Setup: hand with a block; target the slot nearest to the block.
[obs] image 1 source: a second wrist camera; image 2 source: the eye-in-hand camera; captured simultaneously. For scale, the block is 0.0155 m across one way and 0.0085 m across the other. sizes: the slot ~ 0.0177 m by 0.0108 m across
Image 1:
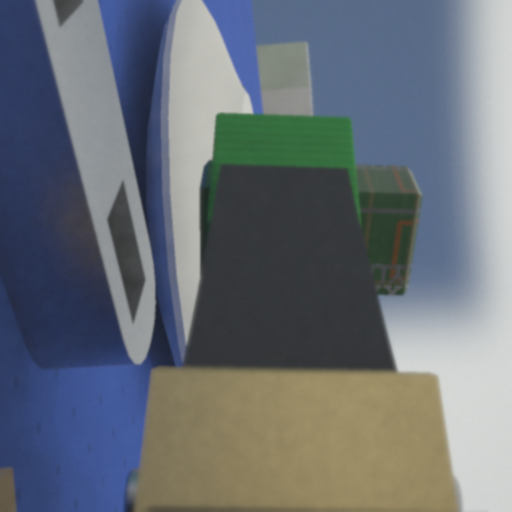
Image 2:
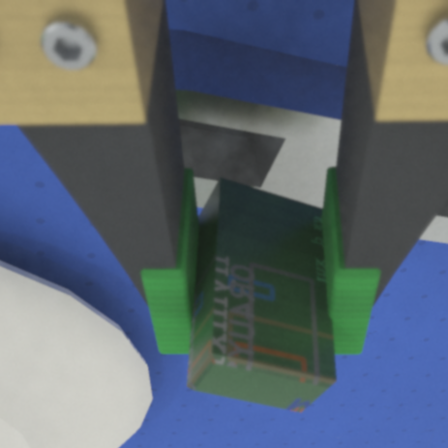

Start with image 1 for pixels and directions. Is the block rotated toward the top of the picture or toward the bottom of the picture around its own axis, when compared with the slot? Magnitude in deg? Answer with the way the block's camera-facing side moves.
up, 4 degrees

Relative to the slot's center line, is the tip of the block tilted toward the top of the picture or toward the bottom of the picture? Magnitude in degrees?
up, 5 degrees

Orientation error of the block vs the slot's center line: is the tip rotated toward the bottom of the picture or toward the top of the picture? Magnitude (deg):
up, 5 degrees

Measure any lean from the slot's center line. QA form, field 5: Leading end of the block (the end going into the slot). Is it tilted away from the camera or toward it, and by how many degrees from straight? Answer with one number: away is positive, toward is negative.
-5°

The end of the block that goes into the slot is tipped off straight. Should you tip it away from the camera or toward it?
away

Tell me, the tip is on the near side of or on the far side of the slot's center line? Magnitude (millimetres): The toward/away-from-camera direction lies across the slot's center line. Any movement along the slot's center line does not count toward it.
near side, 4 mm

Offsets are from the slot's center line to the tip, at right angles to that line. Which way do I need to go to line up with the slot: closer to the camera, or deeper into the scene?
Deeper into the scene.

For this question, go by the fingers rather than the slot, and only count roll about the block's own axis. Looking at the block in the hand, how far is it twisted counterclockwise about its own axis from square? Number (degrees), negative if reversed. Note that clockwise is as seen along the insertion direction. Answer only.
-24
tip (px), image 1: (201, 224)
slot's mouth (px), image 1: (128, 252)
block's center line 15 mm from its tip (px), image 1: (312, 228)
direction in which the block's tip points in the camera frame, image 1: [-1.00, -0.03, -0.04]
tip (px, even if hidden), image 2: (260, 209)
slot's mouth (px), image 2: (218, 154)
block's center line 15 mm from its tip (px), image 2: (260, 295)
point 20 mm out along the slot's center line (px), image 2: (232, 260)
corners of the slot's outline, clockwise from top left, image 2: (169, 116), (286, 138), (260, 187), (152, 170)
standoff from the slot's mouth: 11 mm
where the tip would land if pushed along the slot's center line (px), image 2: (251, 152)
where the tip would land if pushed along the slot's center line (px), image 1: (119, 230)

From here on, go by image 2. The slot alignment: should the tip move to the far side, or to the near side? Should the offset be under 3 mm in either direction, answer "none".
none
